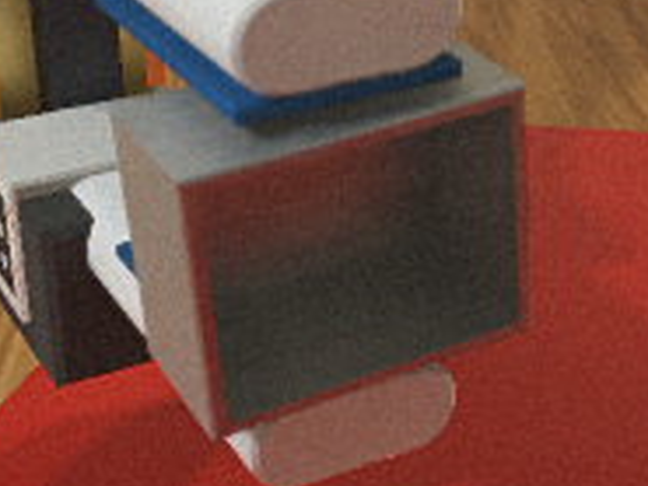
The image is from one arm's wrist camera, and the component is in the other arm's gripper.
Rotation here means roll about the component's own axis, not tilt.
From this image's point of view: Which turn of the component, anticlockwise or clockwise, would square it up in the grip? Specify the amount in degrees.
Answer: 4 degrees clockwise
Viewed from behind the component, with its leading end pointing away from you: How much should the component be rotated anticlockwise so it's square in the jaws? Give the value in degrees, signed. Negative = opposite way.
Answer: +4
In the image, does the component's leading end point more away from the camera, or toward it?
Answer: Toward
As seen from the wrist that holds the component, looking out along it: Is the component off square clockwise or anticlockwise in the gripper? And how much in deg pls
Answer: 4 degrees clockwise
